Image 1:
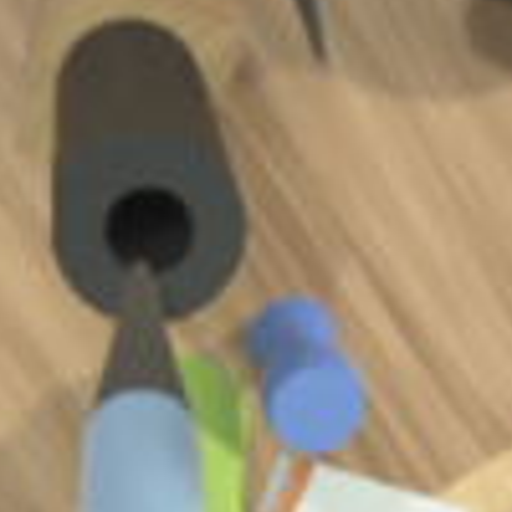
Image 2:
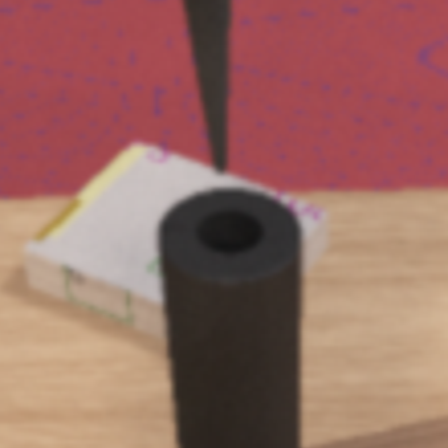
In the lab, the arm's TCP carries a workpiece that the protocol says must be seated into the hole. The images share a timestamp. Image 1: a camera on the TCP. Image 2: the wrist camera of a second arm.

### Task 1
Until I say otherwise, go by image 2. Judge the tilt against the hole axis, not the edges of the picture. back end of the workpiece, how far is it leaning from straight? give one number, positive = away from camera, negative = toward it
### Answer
+3°
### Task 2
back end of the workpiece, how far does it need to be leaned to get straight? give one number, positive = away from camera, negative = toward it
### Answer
-3°
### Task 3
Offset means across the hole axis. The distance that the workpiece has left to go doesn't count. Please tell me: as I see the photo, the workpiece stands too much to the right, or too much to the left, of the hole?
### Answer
Too much to the left
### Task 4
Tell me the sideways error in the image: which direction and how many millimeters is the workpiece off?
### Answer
Left, 1 mm
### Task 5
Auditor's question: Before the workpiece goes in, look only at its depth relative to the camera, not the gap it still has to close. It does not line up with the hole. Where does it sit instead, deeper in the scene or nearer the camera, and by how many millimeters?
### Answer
Deeper in the scene, 2 mm
